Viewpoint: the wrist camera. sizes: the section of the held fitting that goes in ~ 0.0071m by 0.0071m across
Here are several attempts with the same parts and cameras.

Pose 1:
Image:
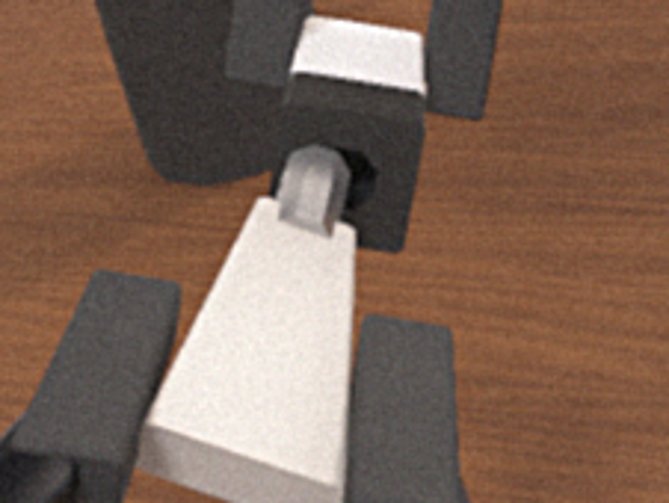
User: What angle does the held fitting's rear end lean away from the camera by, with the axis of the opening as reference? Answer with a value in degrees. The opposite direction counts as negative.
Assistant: 13
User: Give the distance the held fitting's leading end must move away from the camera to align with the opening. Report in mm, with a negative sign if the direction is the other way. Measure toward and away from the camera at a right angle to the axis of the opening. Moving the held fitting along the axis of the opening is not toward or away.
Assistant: 1.1
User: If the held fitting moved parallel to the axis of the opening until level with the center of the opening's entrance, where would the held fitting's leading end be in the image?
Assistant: [318, 166]

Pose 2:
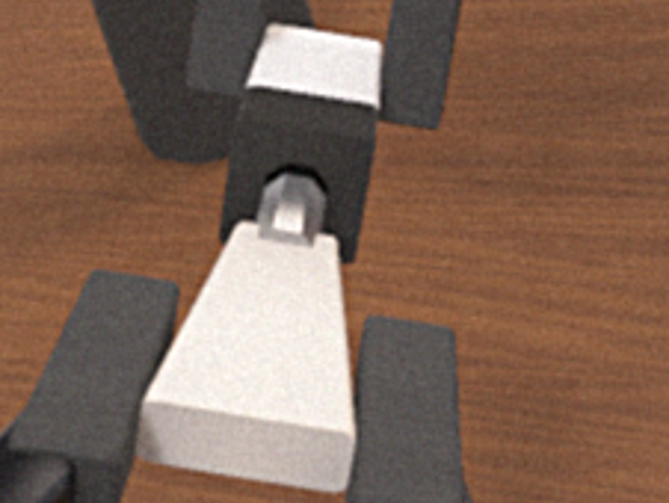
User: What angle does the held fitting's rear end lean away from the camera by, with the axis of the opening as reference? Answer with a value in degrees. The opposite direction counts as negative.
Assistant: 0
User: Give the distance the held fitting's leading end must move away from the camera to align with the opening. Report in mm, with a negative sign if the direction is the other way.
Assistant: 0.0
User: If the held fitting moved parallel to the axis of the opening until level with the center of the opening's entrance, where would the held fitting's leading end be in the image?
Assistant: [295, 193]

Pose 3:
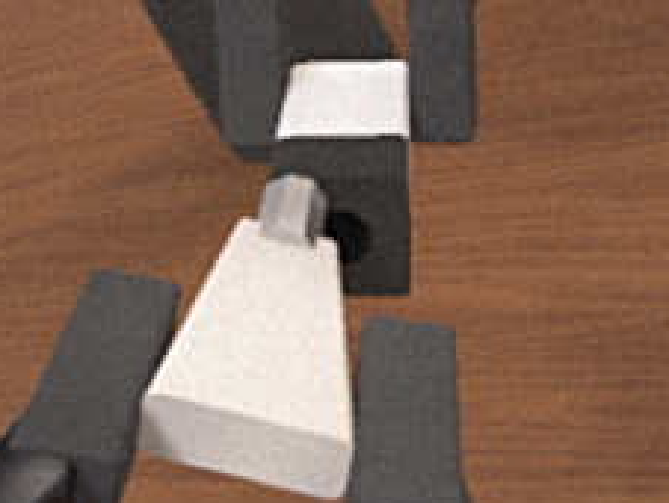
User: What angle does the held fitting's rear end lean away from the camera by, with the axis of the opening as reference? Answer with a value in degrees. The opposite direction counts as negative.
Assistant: -3
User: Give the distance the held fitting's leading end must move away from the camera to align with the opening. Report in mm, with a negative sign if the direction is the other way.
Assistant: 6.0
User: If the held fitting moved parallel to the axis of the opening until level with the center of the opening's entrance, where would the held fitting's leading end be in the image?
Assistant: [296, 188]

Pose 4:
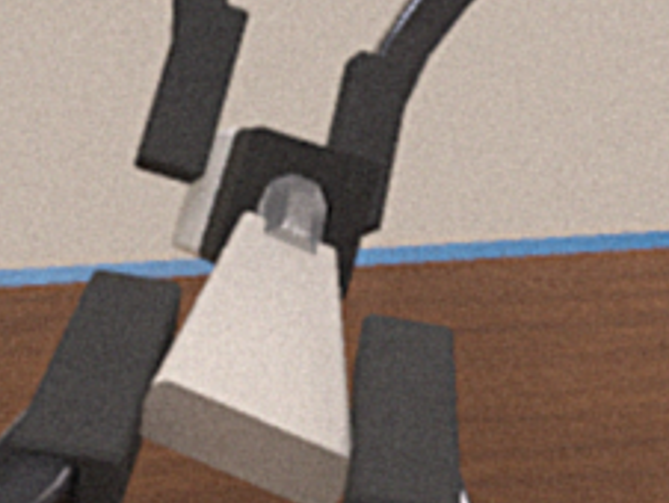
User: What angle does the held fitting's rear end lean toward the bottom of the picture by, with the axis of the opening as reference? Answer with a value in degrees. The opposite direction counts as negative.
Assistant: 27
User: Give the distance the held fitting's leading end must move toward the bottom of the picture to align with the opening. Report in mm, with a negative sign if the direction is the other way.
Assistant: 1.3
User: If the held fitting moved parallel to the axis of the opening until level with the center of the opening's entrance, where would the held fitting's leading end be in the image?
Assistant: [289, 201]

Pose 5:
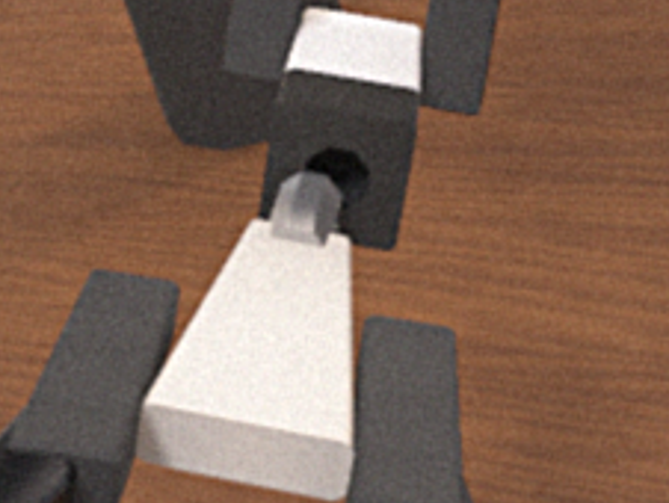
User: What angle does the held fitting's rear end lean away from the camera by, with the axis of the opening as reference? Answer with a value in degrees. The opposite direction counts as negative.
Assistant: 1
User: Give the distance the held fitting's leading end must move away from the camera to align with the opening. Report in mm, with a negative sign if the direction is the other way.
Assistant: -2.7
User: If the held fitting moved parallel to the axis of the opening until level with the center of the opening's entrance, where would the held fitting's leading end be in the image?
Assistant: [311, 194]

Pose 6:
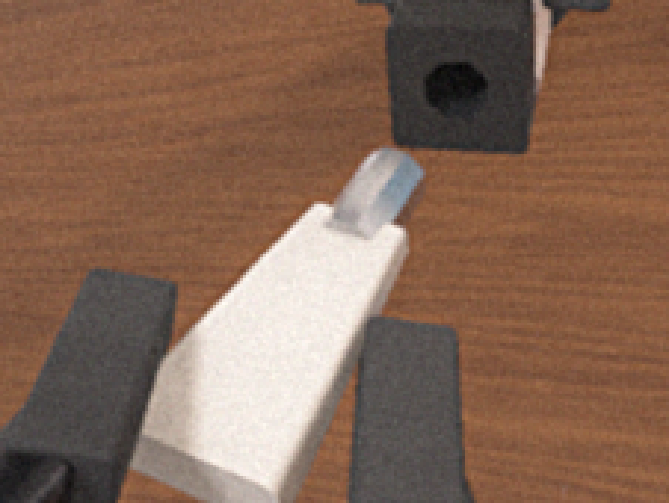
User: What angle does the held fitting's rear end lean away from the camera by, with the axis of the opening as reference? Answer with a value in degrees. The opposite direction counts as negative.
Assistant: 13
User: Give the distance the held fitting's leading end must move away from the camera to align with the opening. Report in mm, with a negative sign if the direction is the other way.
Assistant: -5.4
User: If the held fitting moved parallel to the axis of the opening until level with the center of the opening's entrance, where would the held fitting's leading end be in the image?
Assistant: [417, 117]
